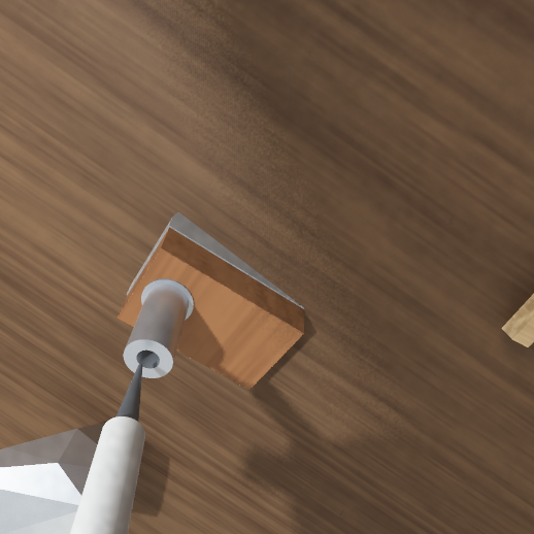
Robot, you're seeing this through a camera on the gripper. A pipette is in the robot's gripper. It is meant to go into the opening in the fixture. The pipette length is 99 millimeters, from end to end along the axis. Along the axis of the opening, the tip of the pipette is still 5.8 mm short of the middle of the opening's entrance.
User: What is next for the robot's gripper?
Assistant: Tilt the pipette's tail end 3 deg left and 11 deg away from the camera, pivoting on its tip. Shift the pipette 2 mm right and 1 mm away from the camera. Then slide it straight in.

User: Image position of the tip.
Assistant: (140, 365)

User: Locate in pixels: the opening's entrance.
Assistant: (148, 359)

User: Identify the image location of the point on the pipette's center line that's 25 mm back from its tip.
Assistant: (130, 408)

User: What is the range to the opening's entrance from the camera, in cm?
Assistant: 18.0 cm

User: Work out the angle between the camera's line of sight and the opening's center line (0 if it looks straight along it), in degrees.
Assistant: 42

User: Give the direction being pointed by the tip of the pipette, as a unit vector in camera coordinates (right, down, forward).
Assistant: [-0.01, -0.47, 0.88]

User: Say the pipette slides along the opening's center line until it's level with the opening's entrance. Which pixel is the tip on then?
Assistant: (144, 355)
